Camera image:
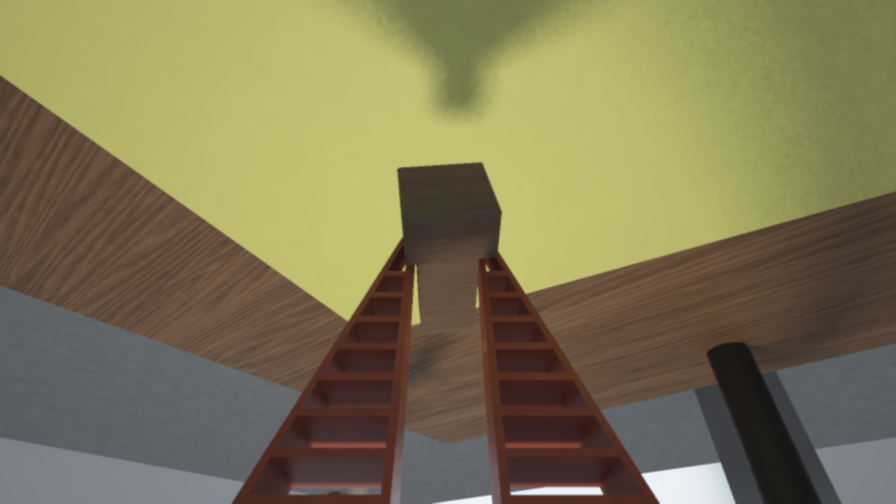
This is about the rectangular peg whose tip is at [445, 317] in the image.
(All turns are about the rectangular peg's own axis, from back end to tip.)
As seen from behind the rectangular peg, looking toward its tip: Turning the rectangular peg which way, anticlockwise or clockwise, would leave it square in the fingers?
clockwise
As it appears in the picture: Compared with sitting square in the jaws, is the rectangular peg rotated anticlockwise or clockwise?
anticlockwise
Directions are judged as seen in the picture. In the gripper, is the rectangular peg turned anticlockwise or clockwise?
anticlockwise
